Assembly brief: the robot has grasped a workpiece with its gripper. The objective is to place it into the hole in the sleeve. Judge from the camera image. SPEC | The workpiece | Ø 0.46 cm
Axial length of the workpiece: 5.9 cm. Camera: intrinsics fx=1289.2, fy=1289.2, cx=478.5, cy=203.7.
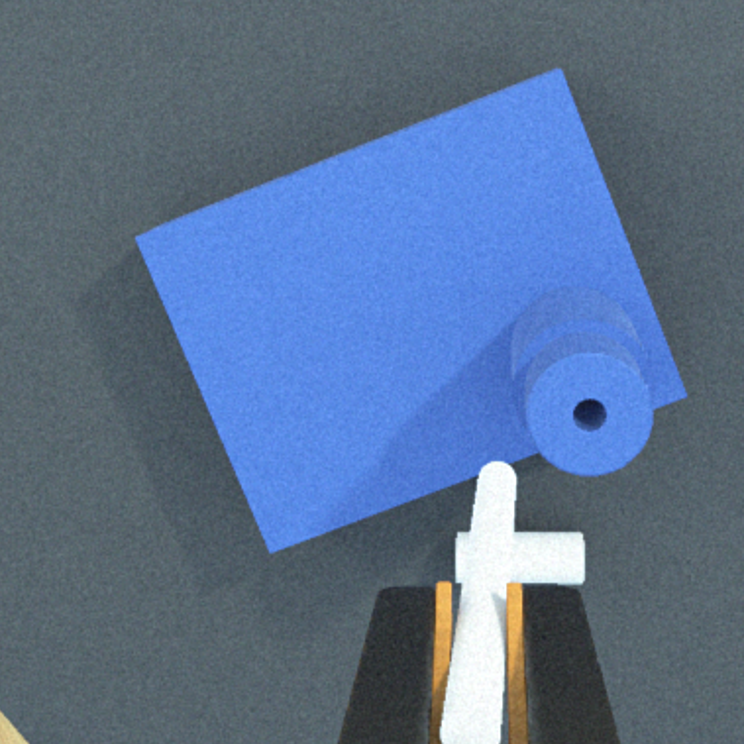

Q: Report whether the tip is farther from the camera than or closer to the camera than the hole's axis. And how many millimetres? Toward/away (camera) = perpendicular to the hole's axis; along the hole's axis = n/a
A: 3.5 mm closer
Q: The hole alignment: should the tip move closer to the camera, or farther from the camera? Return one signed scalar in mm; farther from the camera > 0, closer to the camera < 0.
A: 3.5
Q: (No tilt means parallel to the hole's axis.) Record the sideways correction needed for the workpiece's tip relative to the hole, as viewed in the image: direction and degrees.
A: Left, 2°
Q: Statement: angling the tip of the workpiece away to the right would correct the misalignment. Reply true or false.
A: false
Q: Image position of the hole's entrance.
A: (589, 415)
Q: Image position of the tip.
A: (497, 479)
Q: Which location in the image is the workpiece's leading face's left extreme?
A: (478, 481)
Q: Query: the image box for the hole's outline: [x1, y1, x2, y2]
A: [573, 399, 606, 431]
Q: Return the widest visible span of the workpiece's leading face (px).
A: 38
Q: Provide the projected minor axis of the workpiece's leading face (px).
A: 36
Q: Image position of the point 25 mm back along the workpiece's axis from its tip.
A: (488, 559)
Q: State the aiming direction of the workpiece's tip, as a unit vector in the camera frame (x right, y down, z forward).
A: [0.05, -0.12, 0.99]
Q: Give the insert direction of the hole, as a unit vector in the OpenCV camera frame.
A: [0.02, -0.12, 0.99]
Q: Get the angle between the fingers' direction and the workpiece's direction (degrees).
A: 17
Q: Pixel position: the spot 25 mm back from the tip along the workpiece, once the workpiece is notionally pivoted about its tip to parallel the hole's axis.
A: (495, 560)
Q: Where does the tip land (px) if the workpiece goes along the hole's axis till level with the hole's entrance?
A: (498, 401)
